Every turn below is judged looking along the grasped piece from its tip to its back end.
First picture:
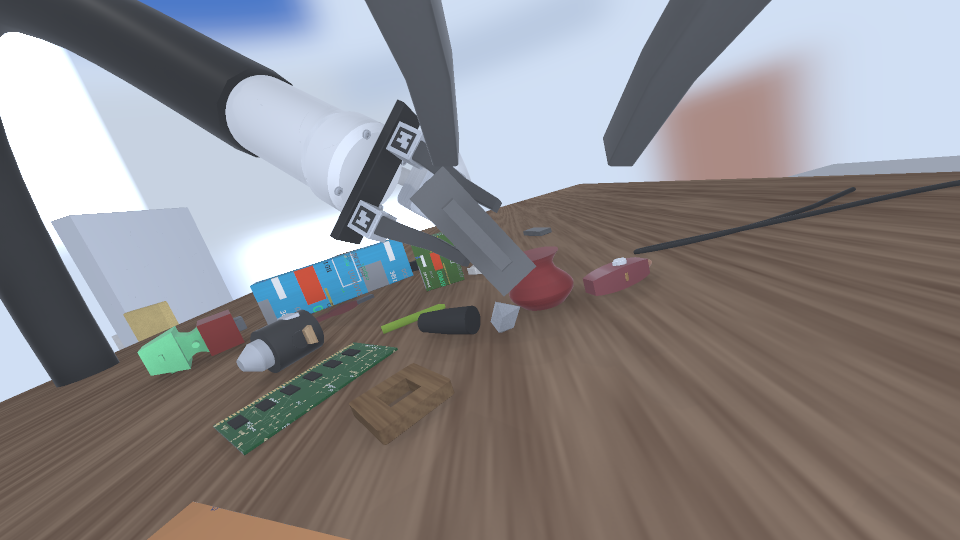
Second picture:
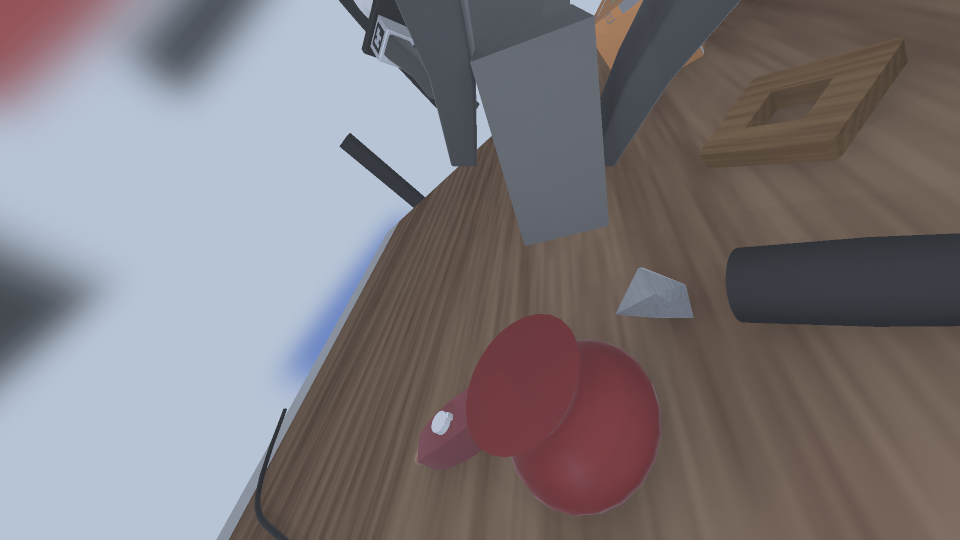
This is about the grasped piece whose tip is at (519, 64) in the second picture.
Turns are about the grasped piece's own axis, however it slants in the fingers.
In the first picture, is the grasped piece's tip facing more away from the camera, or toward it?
toward

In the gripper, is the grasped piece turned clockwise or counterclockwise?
clockwise

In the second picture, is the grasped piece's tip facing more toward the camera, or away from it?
away
